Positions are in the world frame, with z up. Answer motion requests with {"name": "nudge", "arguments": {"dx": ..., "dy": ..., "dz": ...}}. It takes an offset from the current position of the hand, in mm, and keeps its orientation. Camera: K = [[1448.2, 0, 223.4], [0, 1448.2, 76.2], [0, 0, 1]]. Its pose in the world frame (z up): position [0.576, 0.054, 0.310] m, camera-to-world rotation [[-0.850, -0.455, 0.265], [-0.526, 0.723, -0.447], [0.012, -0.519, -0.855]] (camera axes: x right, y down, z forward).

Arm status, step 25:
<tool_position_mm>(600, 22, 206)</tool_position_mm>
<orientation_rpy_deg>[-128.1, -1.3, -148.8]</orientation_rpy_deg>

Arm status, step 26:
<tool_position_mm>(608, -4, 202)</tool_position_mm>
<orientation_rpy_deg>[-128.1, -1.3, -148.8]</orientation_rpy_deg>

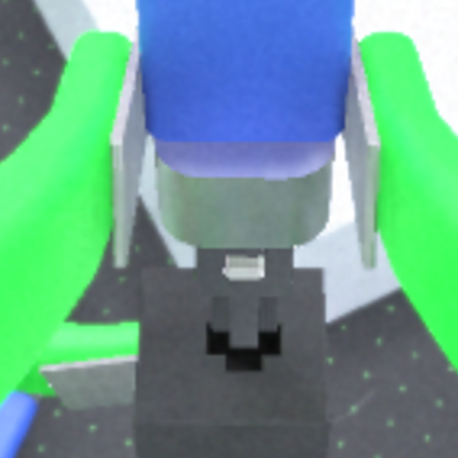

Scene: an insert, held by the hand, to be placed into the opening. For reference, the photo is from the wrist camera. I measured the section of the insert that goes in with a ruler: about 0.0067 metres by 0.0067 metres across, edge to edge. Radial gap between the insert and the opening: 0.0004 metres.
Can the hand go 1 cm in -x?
{"name": "nudge", "arguments": {"dx": -10, "dy": 0, "dz": 0}}

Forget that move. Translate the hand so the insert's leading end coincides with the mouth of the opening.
{"name": "nudge", "arguments": {"dx": 0, "dy": 1, "dz": -4}}

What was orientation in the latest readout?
[-128.1, -1.3, -148.8]

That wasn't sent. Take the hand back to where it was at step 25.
{"name": "nudge", "arguments": {"dx": -8, "dy": 26, "dz": 4}}
